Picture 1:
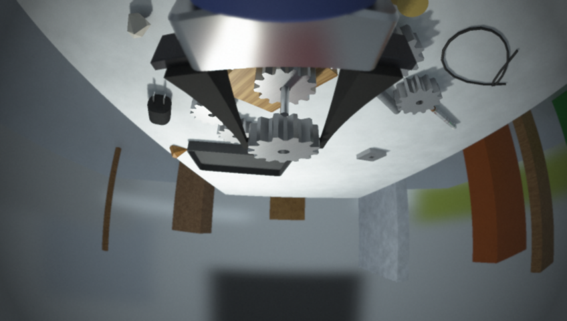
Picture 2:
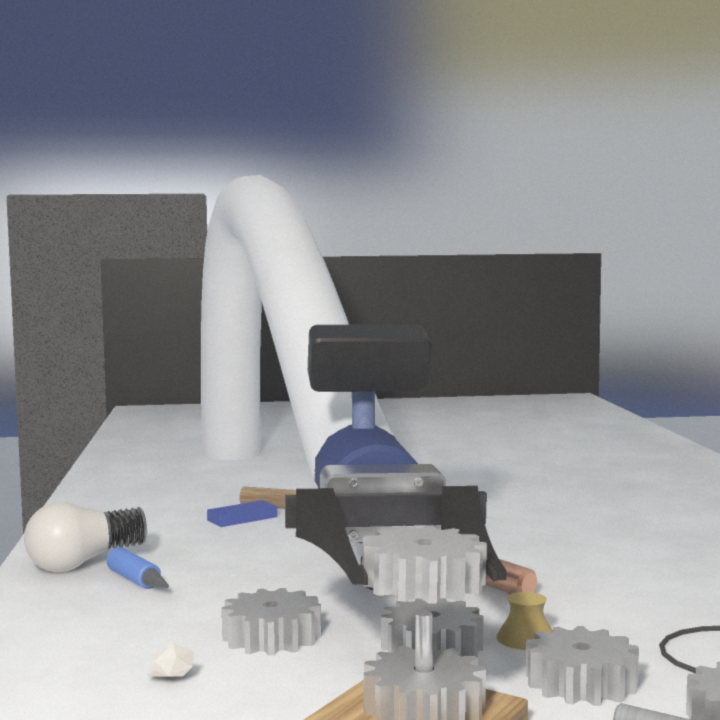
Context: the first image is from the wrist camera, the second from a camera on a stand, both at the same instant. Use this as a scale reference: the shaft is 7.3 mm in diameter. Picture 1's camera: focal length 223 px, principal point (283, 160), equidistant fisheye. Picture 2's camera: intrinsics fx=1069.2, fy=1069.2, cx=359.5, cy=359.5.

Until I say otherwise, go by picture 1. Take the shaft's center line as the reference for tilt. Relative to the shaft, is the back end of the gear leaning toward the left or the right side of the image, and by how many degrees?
Toward the right side, 2 degrees

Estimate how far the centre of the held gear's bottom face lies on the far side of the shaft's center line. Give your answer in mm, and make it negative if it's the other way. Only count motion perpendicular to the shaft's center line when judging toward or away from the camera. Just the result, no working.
0

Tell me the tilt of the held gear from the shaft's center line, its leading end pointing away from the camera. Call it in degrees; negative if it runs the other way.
0
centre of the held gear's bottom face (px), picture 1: (283, 130)
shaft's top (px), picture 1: (284, 114)
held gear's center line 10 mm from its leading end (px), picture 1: (283, 142)
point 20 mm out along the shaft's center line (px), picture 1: (283, 137)
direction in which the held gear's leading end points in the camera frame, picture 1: [0.00, -0.95, 0.30]
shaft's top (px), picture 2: (423, 613)
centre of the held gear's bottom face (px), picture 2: (423, 582)
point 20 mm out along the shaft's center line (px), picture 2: (423, 568)
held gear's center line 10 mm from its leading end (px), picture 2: (423, 559)
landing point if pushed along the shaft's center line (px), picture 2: (423, 612)
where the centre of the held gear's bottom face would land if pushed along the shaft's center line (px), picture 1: (284, 114)
